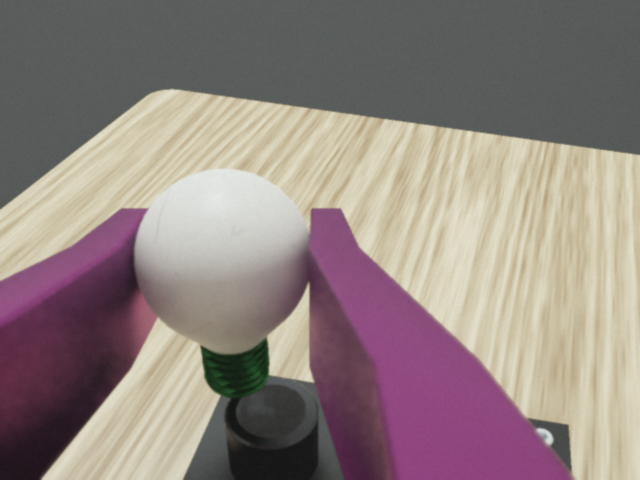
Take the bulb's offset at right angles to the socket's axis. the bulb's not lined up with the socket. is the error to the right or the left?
to the left
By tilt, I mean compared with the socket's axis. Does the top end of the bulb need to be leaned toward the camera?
No
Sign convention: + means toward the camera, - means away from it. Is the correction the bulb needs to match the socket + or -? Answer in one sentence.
The correction is +.
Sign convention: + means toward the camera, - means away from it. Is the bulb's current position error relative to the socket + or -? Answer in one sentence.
The error is -.
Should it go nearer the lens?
Yes
